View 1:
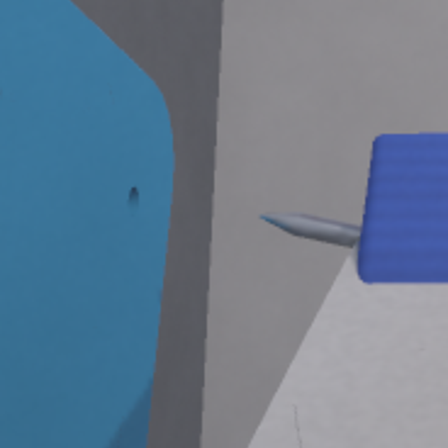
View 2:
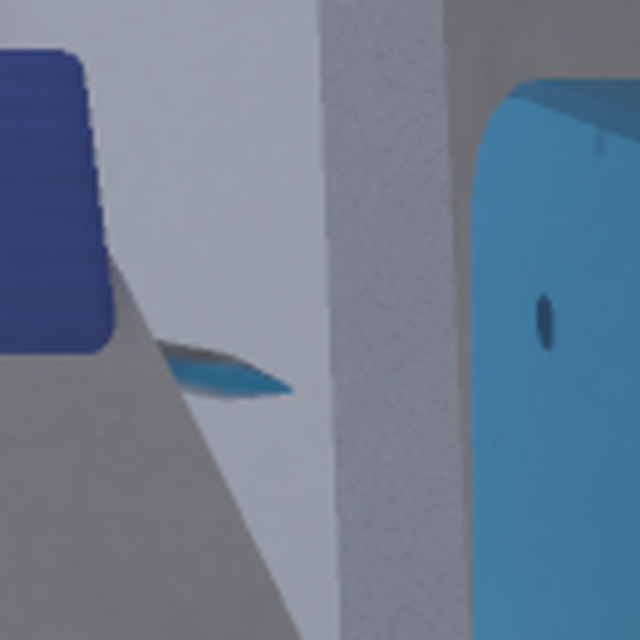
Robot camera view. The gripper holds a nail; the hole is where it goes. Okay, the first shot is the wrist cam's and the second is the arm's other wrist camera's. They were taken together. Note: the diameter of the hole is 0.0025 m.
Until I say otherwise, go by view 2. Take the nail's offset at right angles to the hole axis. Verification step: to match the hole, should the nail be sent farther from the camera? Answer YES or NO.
YES
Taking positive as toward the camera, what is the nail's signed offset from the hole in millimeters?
+1.1 mm
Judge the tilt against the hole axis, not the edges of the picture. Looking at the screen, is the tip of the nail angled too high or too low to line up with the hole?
Too low
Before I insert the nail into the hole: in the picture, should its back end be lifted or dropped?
Dropped
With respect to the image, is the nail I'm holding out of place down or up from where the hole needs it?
down
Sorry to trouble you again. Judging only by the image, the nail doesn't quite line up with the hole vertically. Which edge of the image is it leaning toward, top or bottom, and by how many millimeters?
Bottom, 2.8 mm
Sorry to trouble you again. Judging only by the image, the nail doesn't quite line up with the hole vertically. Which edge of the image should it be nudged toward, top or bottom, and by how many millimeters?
Top, 2.8 mm
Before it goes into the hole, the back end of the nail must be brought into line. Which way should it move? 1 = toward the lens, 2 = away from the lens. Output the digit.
2
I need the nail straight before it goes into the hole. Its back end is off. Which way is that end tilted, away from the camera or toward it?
Toward the camera.
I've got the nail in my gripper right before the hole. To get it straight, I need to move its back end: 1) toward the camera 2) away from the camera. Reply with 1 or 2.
2
